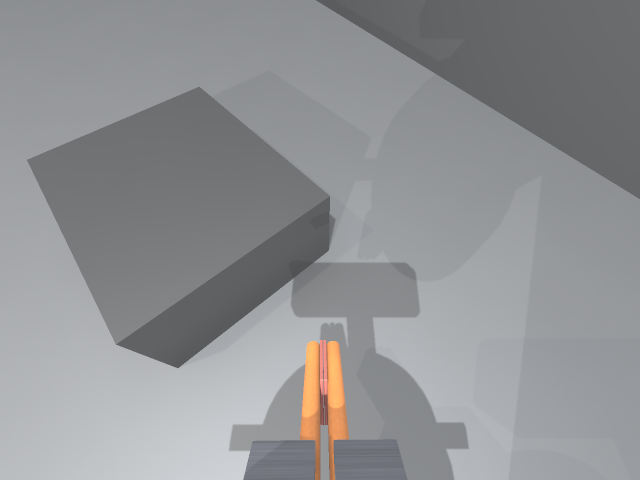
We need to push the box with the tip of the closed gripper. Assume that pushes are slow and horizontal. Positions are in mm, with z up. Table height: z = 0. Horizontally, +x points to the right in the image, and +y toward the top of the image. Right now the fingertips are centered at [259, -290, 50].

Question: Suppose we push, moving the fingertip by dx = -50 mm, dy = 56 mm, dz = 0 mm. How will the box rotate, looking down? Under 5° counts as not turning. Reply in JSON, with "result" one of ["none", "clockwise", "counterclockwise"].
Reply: {"result": "none"}

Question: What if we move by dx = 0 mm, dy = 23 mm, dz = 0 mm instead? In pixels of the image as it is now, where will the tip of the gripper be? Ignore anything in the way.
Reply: [323, 305]
